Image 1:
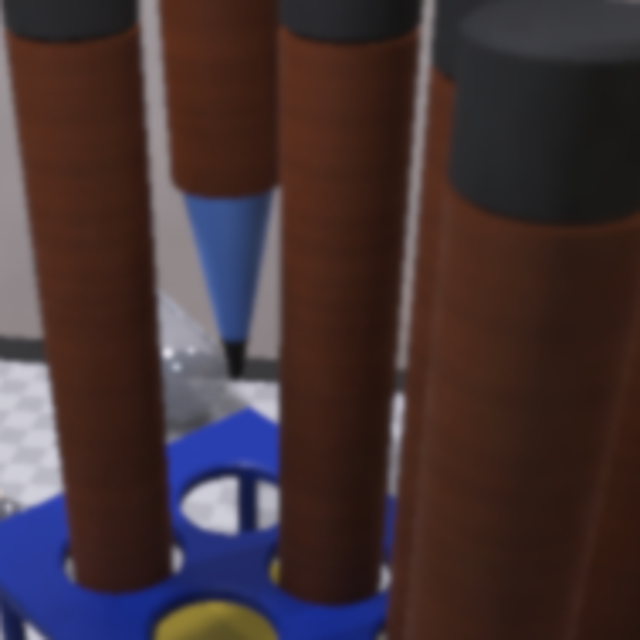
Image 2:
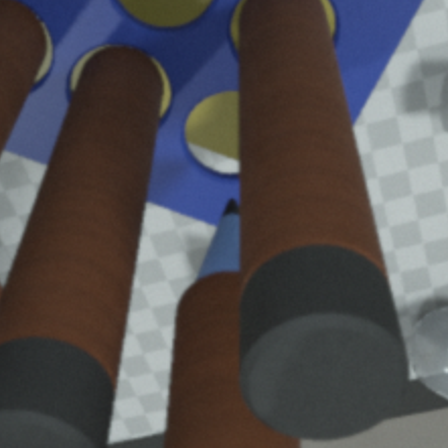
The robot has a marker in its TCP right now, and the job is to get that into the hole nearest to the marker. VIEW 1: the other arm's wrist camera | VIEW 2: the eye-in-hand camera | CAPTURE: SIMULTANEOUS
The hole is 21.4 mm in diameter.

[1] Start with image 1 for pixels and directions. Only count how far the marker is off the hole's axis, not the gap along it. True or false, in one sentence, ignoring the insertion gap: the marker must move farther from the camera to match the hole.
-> False, it must not move farther from the camera.
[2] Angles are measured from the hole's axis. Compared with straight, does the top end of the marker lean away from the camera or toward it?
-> toward
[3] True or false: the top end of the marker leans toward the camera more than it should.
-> True
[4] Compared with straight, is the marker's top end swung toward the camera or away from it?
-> The top end is swung toward the camera.
